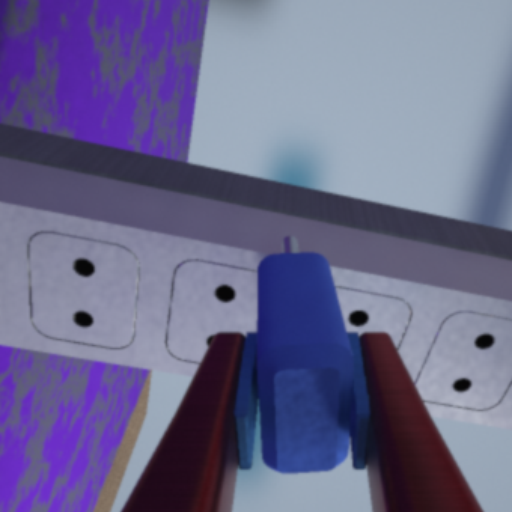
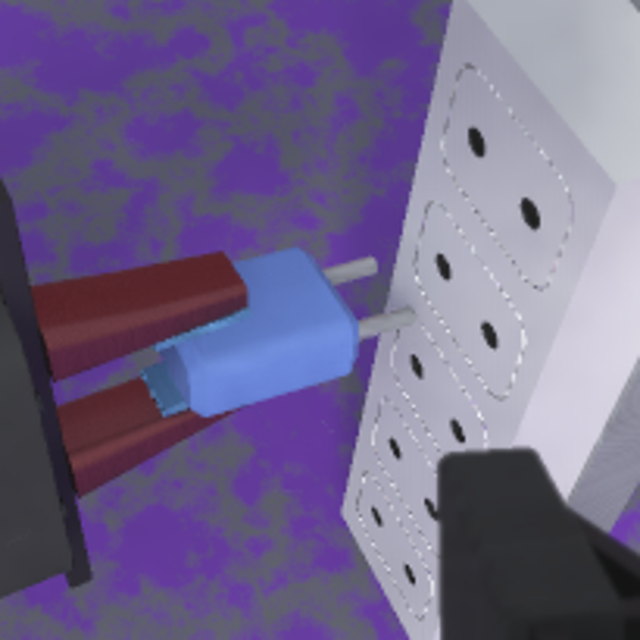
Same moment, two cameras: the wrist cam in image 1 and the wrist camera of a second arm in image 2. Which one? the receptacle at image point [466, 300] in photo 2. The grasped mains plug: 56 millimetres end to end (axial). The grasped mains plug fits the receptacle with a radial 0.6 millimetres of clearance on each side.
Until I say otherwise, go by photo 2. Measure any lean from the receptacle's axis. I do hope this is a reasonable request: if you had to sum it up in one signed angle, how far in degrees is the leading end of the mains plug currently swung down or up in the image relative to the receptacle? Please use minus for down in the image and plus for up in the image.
-5°
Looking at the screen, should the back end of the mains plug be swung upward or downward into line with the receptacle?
downward
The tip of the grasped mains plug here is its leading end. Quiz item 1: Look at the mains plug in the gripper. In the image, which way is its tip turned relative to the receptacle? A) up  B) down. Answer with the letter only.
B
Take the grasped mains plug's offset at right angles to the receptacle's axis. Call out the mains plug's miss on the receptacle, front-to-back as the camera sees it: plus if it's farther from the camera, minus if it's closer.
+31.7 mm
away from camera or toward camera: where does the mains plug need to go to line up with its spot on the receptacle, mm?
toward camera, 31.7 mm
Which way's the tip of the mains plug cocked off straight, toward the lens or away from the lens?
Away
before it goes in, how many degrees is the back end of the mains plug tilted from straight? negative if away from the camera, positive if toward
+2°
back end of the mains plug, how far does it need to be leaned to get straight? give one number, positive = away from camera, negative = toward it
+2°
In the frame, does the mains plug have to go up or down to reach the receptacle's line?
It has to go down in the frame.
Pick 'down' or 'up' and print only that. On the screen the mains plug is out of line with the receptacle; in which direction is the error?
up
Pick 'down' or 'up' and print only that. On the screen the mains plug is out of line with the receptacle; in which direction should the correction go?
down
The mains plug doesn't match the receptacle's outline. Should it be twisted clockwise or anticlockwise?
clockwise
